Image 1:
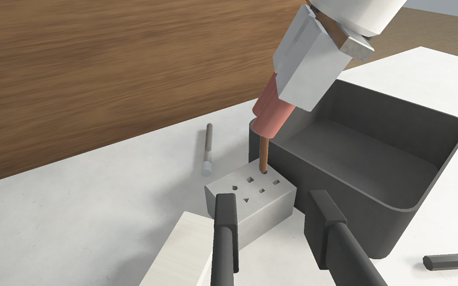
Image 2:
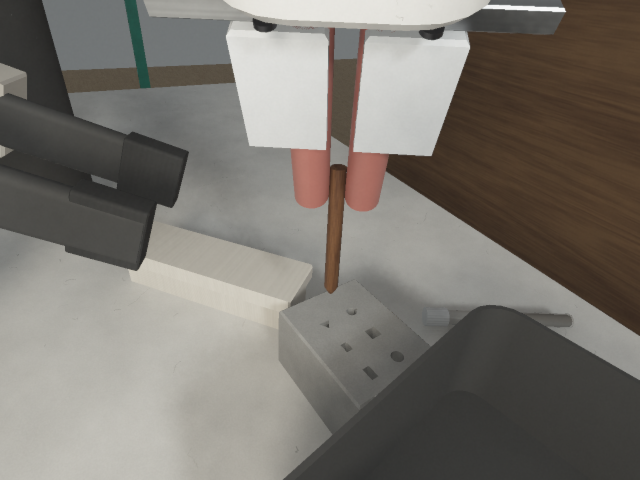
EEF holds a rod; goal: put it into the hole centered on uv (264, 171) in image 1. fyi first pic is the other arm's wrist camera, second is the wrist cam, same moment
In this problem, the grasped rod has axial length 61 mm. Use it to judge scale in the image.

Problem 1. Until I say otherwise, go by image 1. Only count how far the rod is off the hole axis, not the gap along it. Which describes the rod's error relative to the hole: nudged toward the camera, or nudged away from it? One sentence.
It's nudged toward the camera.
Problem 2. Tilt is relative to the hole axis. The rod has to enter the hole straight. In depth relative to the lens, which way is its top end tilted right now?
Toward the lens
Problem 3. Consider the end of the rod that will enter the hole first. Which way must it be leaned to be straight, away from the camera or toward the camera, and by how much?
Toward the camera, 2°
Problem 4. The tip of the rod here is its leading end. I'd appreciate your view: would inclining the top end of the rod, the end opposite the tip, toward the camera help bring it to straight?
No
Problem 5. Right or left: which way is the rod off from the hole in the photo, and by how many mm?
Left, 1 mm
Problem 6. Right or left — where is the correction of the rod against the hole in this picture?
Right
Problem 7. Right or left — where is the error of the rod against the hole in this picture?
Left
